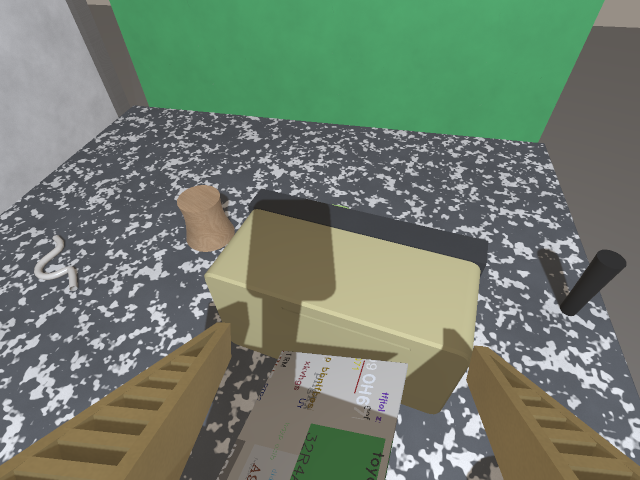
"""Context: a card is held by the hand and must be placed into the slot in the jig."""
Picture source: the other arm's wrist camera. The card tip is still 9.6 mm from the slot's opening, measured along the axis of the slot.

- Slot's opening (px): (343,328)
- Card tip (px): (339,356)
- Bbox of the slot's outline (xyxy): [283, 308, 408, 349]
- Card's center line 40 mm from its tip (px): (301,462)
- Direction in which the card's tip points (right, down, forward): [0.34, -0.60, 0.72]
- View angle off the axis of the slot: 61 deg
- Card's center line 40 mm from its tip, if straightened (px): (300,466)
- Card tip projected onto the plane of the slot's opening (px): (347,336)
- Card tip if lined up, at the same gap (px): (335,348)
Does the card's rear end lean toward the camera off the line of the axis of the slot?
Yes
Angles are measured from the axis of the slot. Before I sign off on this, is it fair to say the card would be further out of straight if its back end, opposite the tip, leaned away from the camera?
No
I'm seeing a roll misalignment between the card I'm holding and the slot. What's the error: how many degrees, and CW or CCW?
21° CCW
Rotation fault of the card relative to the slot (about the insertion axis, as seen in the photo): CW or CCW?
CCW
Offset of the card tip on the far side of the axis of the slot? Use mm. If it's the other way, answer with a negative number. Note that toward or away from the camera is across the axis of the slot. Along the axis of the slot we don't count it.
+5.0
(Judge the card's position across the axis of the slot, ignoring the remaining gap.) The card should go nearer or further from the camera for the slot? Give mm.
Nearer, 5.0 mm.
